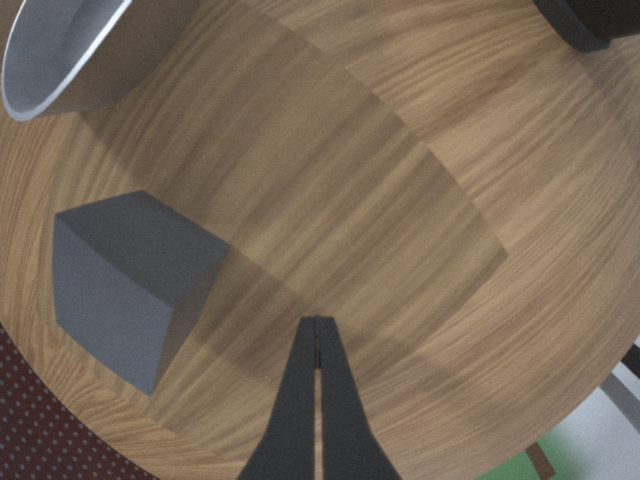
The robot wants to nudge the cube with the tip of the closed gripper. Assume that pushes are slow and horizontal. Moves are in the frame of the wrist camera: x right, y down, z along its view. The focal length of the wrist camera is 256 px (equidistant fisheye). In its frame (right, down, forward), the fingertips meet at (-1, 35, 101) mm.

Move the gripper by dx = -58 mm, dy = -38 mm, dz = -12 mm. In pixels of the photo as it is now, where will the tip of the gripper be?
(168, 232)

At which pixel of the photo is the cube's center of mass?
(137, 285)

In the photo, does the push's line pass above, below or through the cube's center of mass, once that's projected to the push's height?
Above it

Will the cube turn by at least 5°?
Yes

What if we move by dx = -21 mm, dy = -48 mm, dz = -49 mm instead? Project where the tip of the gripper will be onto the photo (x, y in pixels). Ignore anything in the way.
(220, 177)

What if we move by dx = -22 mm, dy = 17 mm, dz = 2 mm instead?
(268, 357)
